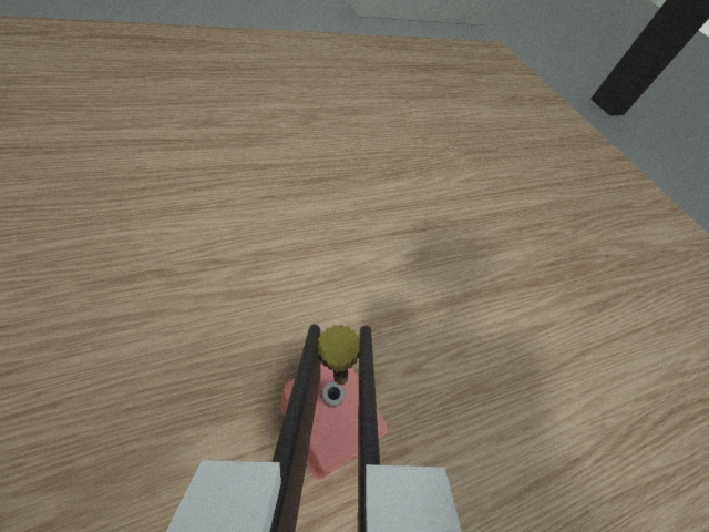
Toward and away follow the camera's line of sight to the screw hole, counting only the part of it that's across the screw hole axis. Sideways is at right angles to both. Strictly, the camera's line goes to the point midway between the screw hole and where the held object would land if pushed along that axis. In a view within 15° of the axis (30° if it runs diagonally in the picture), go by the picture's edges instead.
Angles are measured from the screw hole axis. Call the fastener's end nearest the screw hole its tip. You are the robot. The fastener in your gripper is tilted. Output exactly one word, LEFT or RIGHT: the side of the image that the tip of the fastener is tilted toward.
RIGHT

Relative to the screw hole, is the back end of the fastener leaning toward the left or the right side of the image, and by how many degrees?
Toward the left side, 9.2 degrees

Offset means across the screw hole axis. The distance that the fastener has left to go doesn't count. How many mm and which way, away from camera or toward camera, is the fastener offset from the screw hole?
1.0 mm toward the camera.

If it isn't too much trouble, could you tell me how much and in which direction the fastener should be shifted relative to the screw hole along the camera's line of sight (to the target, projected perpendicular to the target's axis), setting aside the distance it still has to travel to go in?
1.0 mm away from the camera

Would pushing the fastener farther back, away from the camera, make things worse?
No

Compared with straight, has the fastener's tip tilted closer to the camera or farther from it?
Farther from the camera.

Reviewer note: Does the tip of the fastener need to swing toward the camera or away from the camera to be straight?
The tip needs to swing 5.7° toward the camera.
